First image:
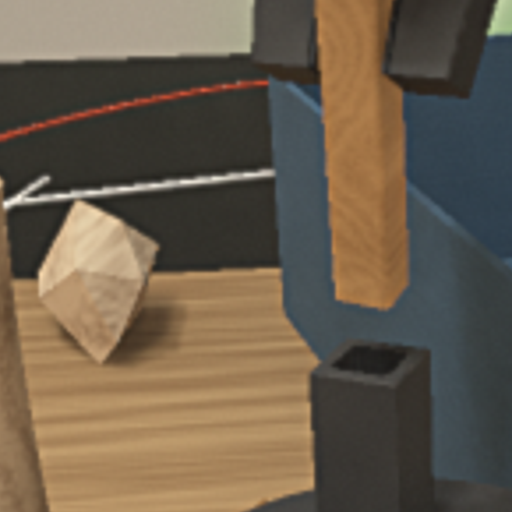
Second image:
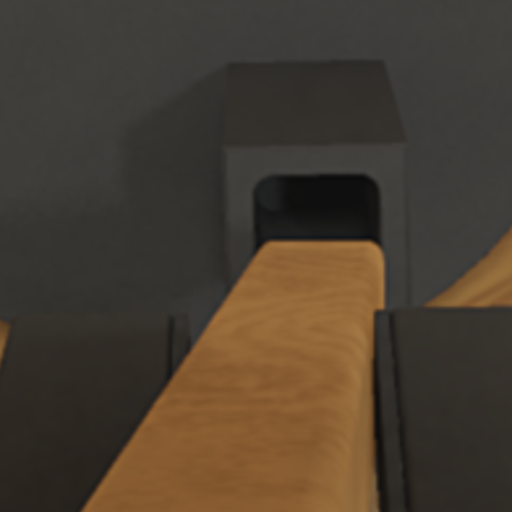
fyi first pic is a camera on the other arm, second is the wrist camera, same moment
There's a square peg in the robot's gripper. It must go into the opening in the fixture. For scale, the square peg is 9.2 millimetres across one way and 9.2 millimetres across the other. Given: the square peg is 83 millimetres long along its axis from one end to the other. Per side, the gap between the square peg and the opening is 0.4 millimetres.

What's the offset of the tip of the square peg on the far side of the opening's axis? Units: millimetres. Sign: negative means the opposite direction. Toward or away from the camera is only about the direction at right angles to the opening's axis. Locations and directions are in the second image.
1.7

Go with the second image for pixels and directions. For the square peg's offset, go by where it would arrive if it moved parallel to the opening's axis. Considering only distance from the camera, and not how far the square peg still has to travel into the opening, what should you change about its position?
Move it closer to the camera

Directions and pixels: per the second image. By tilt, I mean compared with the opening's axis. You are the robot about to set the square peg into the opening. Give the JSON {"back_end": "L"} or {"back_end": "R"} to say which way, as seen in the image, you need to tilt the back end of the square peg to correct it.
{"back_end": "R"}

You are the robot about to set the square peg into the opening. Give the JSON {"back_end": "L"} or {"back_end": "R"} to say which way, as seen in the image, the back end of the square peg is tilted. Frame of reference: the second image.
{"back_end": "L"}

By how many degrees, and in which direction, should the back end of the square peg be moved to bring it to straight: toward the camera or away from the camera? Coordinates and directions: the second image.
11°, away from the camera

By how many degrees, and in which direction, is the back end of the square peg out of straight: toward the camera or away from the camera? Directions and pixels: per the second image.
11°, toward the camera
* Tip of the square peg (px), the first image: (372, 289)
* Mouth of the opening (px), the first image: (370, 359)
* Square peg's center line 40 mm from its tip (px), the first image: (360, 44)
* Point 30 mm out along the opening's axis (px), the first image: (362, 173)
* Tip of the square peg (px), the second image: (321, 304)
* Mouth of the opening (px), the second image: (317, 236)
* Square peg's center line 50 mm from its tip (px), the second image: (269, 454)
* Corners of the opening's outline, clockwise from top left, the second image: (252, 176), (379, 174), (382, 296), (256, 299)
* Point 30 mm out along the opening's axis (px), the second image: (330, 376)
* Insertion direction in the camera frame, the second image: [0.05, -0.10, 0.99]
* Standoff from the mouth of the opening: 11.2 mm
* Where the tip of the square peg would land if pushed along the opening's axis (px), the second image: (316, 257)
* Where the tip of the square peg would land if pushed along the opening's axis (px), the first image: (375, 355)

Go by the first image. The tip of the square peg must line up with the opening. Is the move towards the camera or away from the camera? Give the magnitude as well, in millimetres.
Towards, 1.5 mm
